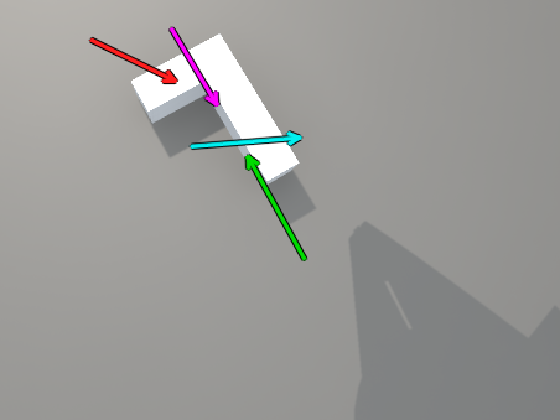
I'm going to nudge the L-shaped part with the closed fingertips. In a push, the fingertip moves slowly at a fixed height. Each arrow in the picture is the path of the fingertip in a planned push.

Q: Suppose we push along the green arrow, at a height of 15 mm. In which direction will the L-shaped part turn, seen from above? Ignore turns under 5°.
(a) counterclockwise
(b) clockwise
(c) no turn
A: c
